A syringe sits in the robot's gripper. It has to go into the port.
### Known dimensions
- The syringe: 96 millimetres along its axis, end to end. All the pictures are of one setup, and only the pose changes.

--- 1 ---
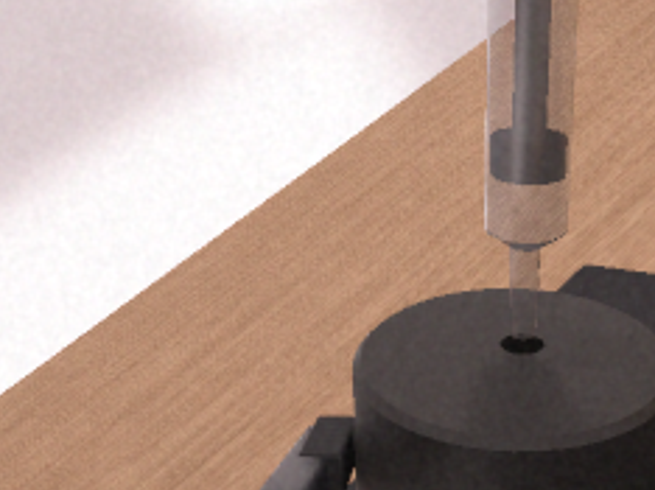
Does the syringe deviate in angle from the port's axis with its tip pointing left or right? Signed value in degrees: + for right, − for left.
0
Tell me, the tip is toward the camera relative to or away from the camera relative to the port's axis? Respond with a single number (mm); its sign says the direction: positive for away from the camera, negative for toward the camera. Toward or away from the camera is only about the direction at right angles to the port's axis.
0.0
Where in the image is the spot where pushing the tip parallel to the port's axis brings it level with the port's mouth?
(522, 344)
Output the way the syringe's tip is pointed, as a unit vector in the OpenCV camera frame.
[-0.03, 0.96, 0.29]

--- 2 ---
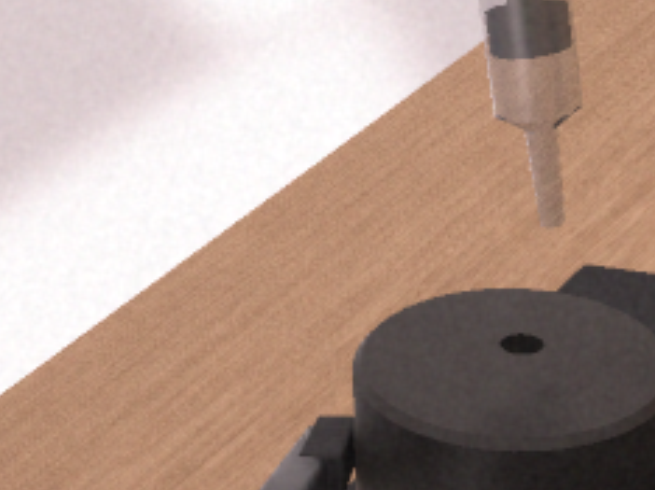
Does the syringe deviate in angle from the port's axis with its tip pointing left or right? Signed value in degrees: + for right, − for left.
9
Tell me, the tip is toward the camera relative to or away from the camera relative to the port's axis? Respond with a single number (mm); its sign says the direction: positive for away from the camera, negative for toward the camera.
-2.4
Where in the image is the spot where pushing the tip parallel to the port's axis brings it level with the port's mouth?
(547, 352)
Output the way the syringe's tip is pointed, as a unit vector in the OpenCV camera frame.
[0.12, 0.93, 0.35]

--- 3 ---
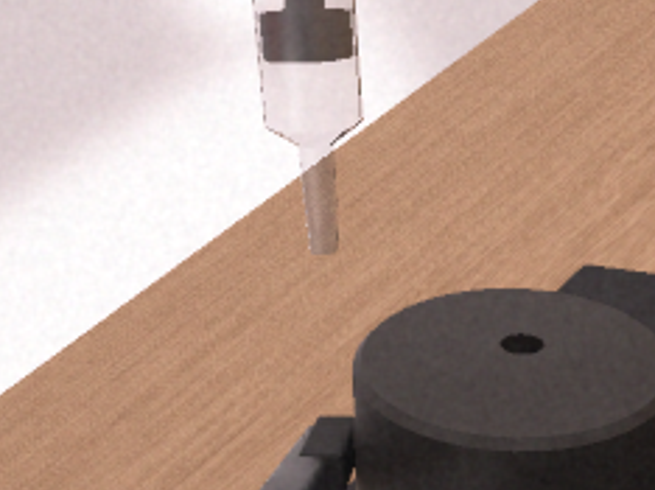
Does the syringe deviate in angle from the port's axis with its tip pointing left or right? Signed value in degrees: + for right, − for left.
3
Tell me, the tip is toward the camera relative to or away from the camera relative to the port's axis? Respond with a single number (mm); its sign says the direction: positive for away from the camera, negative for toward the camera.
-12.1
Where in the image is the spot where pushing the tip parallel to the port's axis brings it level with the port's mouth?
(329, 385)
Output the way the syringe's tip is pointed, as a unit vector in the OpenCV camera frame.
[0.02, 0.97, 0.26]

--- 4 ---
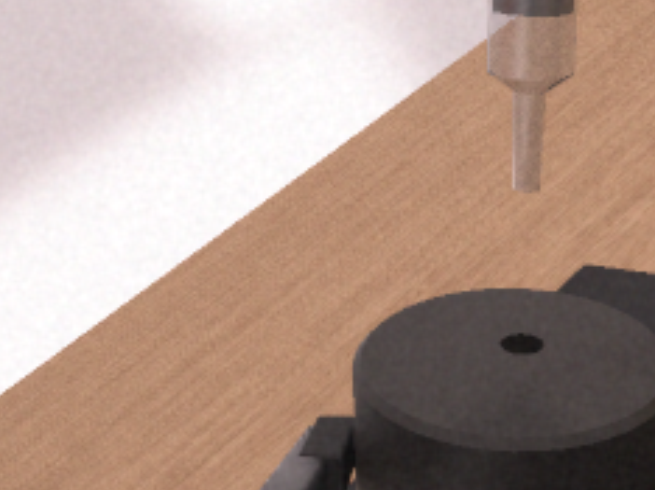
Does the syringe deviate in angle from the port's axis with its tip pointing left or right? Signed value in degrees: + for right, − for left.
0
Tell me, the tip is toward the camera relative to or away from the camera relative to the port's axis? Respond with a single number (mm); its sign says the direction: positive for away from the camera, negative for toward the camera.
0.0
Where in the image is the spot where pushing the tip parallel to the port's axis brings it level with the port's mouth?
(521, 343)
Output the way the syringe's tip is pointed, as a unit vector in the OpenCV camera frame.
[-0.03, 0.95, 0.30]

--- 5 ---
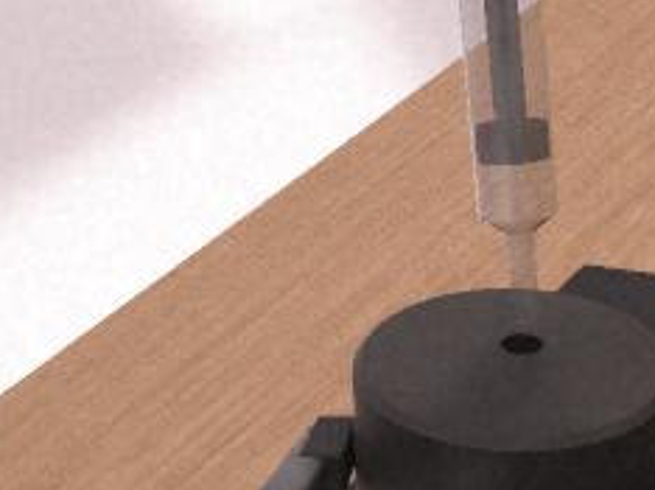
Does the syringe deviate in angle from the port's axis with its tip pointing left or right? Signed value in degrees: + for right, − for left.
7
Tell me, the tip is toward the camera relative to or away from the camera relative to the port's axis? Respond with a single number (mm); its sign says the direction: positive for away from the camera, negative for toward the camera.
3.7
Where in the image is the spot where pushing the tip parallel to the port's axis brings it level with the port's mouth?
(527, 334)
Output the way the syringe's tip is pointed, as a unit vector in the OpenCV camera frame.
[0.08, 0.98, 0.17]

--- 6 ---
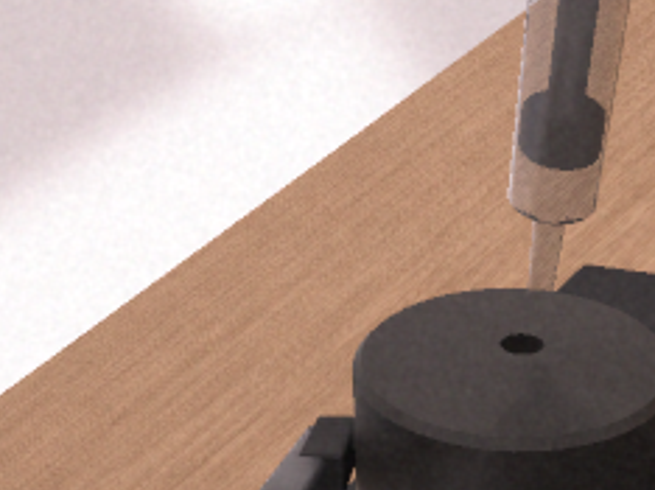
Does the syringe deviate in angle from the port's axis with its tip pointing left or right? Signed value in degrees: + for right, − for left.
-4
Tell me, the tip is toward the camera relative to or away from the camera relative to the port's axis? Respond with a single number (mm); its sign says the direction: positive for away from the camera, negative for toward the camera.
-1.2
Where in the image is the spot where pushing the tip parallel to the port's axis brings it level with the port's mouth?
(537, 348)
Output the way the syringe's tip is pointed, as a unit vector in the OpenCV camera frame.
[-0.09, 0.82, 0.57]

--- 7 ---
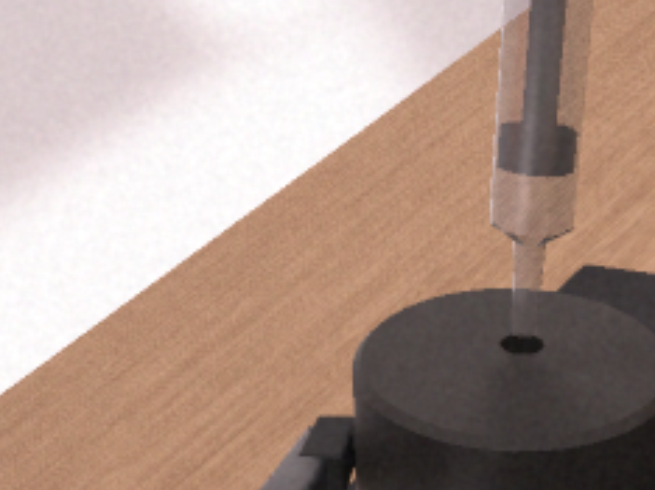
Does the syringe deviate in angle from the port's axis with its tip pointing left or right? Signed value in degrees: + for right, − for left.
-2
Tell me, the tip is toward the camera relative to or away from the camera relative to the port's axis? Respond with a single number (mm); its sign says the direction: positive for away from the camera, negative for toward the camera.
-2.3
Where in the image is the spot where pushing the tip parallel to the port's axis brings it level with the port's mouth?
(522, 350)
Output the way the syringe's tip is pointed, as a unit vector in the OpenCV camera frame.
[-0.07, 0.97, 0.25]
